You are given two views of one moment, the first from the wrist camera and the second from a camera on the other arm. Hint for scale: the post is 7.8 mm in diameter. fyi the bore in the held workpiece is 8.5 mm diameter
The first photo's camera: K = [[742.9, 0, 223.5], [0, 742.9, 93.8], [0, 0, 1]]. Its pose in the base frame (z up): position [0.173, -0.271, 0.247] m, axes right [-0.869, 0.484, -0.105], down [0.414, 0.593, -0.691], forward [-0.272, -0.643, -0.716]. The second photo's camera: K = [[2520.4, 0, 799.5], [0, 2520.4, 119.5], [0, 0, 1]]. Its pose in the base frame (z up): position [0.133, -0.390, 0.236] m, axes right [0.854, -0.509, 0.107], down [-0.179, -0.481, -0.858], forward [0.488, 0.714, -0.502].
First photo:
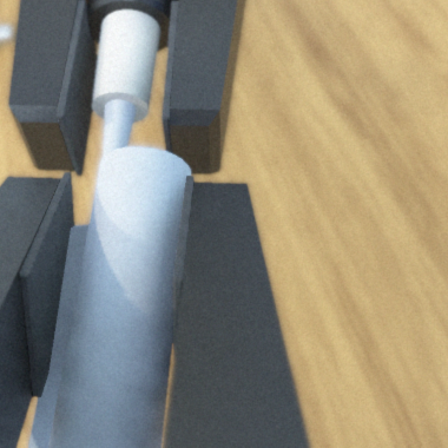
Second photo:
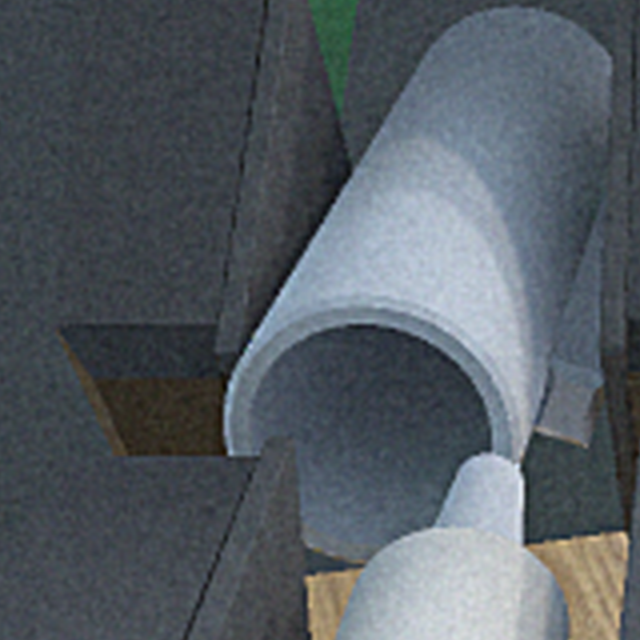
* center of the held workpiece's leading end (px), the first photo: (146, 166)
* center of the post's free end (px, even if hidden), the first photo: (112, 169)
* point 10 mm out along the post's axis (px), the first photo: (101, 249)
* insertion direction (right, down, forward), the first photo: [0.03, -0.81, 0.58]
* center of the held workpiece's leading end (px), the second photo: (370, 436)
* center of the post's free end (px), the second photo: (489, 483)
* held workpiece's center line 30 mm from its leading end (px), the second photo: (504, 145)
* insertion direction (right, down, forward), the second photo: [0.00, 0.38, -0.93]
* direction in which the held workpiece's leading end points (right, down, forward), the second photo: [-0.04, 0.33, -0.94]
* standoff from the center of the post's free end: 0.5 mm
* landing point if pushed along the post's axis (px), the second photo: (368, 443)
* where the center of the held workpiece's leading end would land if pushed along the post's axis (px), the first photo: (146, 163)

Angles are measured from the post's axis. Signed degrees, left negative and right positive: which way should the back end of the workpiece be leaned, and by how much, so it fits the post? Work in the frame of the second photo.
-3°

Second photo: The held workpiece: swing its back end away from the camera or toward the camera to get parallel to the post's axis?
toward

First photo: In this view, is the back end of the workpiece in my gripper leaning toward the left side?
Yes

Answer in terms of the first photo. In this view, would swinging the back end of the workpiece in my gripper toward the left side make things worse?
Yes

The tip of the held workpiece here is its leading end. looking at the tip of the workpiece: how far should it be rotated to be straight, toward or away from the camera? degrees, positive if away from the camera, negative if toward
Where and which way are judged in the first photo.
+4°

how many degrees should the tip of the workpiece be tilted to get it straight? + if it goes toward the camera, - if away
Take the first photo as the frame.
-4°
